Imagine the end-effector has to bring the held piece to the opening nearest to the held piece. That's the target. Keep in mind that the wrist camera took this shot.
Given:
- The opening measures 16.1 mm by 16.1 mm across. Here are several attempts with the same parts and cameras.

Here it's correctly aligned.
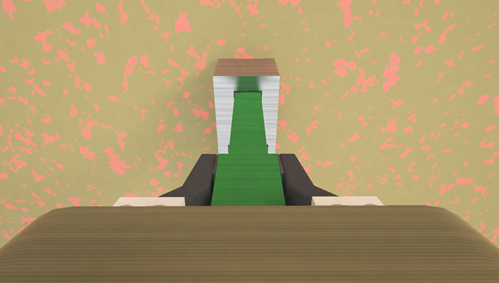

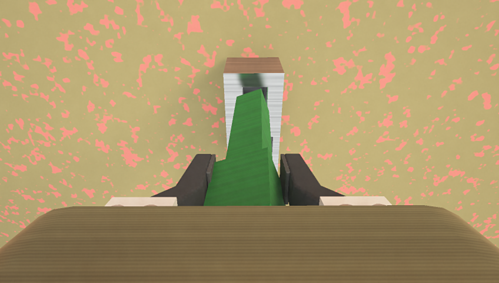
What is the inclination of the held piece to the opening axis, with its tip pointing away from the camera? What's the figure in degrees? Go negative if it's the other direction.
0
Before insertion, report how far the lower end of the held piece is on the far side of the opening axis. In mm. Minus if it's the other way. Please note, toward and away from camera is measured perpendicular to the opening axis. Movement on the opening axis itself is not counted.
-3.8
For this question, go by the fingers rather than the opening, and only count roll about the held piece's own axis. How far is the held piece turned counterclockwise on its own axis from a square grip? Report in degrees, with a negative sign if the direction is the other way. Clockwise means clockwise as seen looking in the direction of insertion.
20
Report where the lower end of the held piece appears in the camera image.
(253, 103)
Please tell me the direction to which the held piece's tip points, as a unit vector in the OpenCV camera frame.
[0.03, -0.53, 0.84]

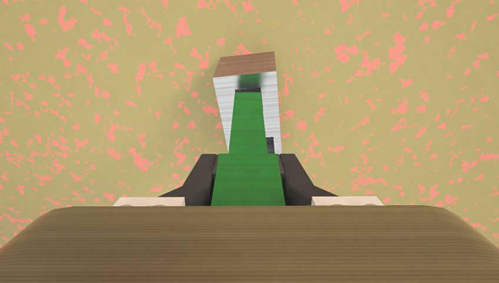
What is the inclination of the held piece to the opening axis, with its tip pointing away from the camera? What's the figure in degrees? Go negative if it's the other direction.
4
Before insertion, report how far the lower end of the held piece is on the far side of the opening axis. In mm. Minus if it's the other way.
-1.5
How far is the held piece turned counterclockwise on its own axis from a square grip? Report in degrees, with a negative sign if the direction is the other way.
0
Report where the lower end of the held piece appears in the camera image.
(247, 104)
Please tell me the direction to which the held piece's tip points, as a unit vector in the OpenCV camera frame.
[0.00, -0.53, 0.85]

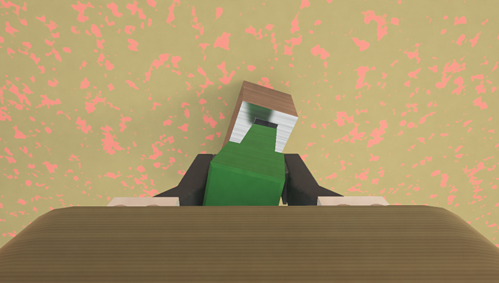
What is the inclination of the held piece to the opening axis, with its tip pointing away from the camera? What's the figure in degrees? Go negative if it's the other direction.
21
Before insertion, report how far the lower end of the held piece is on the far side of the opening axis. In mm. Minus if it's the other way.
-3.4
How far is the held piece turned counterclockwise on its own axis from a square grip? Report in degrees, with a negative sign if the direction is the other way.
-12
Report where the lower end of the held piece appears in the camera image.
(262, 137)
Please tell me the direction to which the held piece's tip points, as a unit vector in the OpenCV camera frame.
[0.12, -0.22, 0.97]

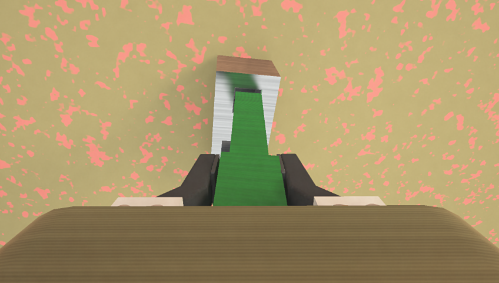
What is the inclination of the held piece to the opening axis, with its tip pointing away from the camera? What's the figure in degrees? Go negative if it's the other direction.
0
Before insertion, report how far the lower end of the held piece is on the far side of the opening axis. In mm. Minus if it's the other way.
-0.1
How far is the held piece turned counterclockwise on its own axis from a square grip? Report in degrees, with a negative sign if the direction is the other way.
-5
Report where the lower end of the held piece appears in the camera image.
(247, 104)
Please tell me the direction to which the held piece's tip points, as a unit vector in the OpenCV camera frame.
[0.00, -0.53, 0.85]

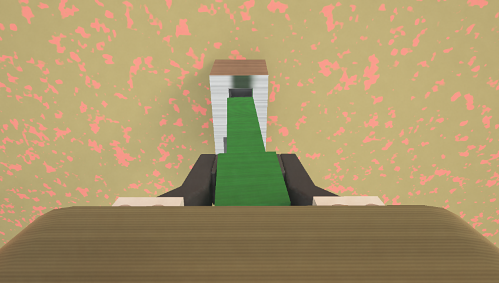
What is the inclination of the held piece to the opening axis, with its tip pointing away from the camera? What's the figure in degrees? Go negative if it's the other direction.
3
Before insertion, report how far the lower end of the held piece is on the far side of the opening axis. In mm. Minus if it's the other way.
-3.2
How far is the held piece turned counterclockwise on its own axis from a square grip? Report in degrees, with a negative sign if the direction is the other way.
0
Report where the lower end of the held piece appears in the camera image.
(240, 109)
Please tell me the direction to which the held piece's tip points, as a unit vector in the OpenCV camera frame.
[-0.06, -0.49, 0.87]
